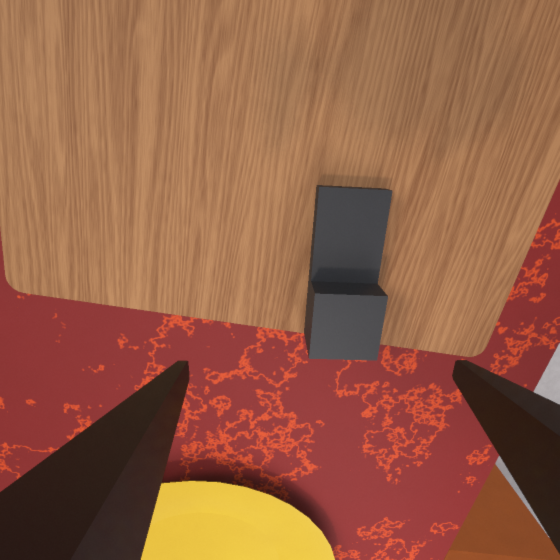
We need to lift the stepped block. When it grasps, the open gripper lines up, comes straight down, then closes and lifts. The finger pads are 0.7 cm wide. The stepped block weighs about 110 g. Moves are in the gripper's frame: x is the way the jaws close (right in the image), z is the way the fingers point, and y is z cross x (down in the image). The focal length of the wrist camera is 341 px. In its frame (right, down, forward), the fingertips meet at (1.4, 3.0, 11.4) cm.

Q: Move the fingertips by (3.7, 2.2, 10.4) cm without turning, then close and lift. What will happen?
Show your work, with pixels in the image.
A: Open fingertips: (285, 302) and (422, 303)
Their height above the table: 3.1 cm
Way in: clear.
The fingers overlap it by 0.5 cm from their tips.
Width at the pads: 4.6 cm
Once gripped, the pads press on it head-on.
Weight: about 110 g
Center of mass: (343, 289), 0.2 cm horizontally from the middle of where it's gripped
The pads can hold that.
Answer: It's held firmly, and lifts cleanly.

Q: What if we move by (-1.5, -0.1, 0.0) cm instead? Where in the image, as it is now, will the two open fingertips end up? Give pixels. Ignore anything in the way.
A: (144, 366) and (411, 365)
